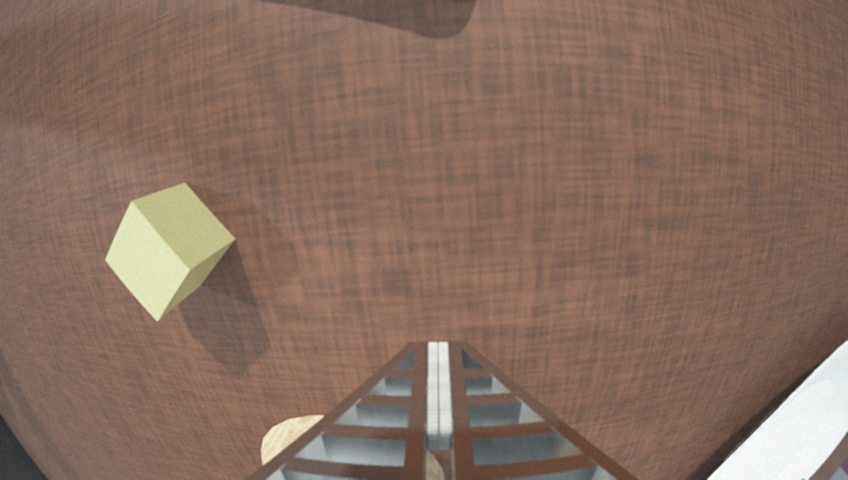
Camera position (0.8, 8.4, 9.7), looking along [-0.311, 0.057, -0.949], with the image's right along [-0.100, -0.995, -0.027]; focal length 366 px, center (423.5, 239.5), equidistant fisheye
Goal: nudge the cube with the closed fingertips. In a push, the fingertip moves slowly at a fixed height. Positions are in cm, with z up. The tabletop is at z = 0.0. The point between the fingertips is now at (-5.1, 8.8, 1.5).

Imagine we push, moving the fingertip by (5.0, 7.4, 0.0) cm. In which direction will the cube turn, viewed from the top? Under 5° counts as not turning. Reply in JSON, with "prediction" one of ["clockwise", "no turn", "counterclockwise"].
{"prediction": "counterclockwise"}

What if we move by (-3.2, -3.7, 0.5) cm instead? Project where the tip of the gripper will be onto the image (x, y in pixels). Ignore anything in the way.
(564, 427)

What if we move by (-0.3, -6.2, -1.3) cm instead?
(625, 310)
